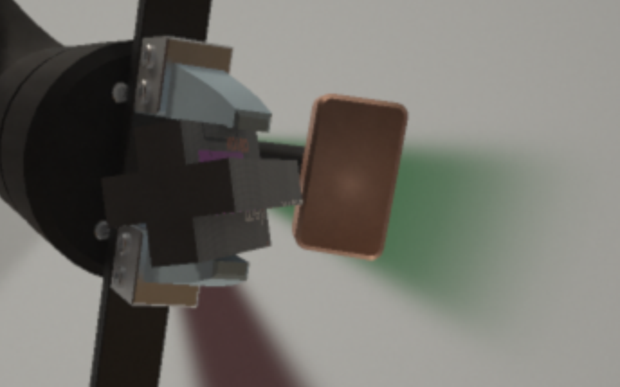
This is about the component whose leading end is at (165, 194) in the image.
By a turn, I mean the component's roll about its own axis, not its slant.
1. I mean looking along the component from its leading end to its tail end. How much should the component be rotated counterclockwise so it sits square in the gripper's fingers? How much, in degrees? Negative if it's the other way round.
-17
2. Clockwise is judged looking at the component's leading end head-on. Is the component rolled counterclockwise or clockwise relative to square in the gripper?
counterclockwise
